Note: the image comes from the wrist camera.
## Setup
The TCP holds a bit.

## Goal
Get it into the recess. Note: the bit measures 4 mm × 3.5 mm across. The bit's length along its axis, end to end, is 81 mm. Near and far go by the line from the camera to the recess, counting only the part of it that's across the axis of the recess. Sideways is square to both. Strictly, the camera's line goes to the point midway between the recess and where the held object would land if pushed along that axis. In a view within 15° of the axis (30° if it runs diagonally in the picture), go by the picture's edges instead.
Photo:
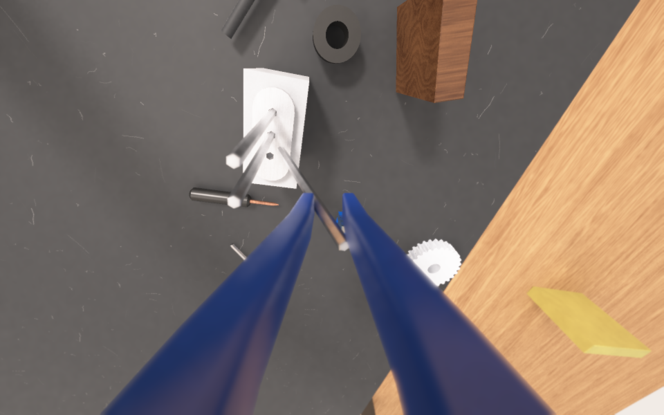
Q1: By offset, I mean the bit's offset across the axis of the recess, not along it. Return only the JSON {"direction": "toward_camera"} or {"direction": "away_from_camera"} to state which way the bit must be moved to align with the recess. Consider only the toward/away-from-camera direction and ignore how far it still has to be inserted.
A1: {"direction": "away_from_camera"}
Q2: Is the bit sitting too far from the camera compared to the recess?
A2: No
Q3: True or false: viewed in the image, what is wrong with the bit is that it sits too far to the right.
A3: True
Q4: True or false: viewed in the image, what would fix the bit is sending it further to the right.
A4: False
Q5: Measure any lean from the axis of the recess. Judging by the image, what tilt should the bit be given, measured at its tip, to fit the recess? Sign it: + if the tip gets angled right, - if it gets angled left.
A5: 18°
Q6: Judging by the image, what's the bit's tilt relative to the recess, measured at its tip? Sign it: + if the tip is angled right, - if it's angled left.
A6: -18°
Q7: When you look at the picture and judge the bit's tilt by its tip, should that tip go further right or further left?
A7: The tip should go further right.
